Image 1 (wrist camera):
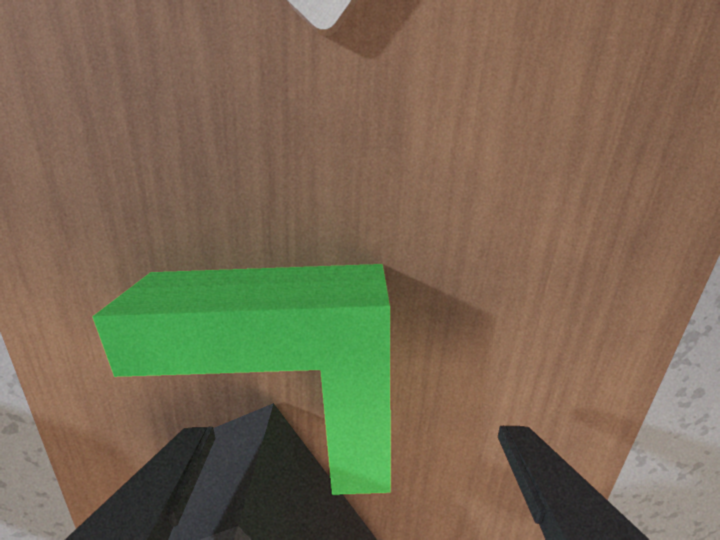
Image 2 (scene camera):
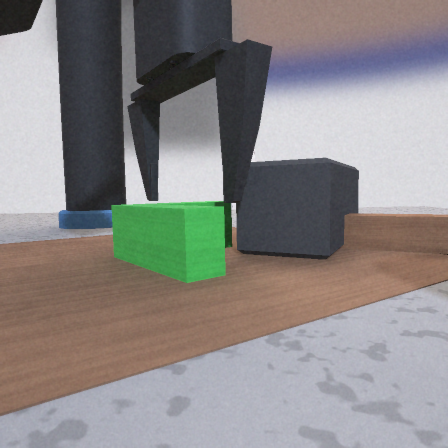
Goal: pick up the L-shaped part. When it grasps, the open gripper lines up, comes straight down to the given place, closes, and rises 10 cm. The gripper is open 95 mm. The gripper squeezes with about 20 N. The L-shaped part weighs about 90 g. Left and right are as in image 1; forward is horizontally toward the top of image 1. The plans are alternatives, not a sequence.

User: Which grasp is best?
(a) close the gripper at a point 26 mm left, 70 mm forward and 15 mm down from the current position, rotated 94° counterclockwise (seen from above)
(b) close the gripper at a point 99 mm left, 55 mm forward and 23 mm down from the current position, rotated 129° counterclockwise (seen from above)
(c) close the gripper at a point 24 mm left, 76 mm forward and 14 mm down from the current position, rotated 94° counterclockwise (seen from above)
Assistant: (a)

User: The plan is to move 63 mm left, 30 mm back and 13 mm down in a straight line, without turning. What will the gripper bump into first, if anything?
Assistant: The L-shaped part

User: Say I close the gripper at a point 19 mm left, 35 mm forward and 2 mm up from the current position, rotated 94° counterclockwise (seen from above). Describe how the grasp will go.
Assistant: The fingers miss it, and close on air.
